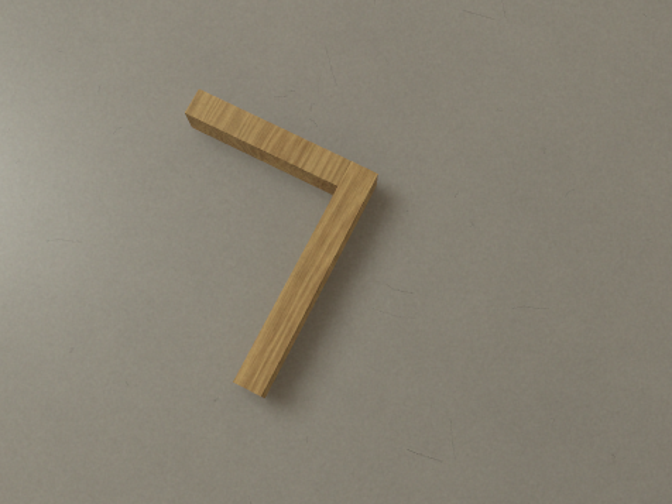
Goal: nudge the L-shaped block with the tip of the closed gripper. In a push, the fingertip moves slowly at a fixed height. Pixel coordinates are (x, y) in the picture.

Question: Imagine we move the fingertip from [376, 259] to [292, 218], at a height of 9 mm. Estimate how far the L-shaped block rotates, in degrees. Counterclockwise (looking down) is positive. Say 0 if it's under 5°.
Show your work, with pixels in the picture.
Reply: In the picture, it goes mostly left.
The center of mass is at [291, 221].
The push's line passes through the center of mass.
Pushing left, through the center of mass, slides it with almost no turn.
Answer: 0
